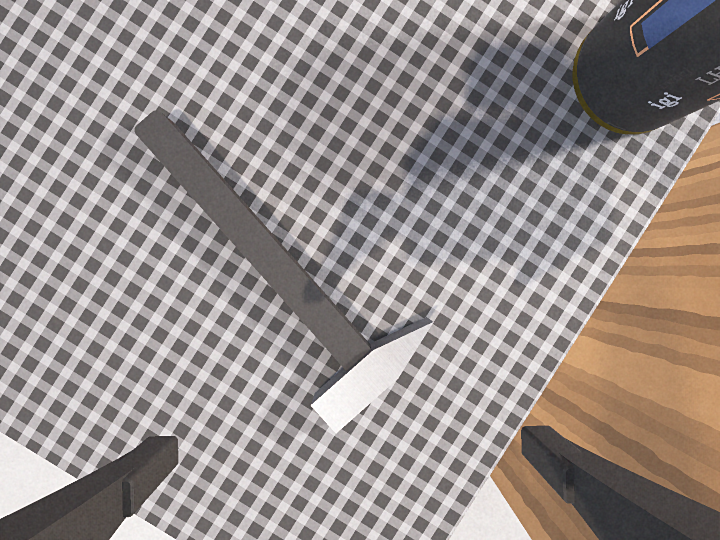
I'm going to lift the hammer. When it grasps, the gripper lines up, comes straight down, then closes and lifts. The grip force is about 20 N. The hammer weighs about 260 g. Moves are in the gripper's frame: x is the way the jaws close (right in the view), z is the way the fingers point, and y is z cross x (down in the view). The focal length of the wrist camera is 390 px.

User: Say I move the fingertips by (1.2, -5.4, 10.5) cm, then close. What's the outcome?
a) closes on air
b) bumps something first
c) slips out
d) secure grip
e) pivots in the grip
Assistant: b

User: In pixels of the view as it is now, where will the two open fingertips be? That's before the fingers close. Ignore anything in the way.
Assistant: (279, 270) and (462, 267)

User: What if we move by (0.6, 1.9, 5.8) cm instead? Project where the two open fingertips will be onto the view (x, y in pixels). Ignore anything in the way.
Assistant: (249, 431) and (479, 425)

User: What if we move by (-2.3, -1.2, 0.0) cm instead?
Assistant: (102, 412) and (447, 403)

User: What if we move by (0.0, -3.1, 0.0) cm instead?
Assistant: (177, 350) and (518, 342)

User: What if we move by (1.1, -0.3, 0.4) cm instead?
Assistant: (218, 435) and (549, 426)

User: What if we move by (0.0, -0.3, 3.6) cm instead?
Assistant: (218, 402) and (482, 395)

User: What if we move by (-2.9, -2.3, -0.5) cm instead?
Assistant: (66, 383) and (428, 374)

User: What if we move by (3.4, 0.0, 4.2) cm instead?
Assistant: (306, 400) and (557, 393)
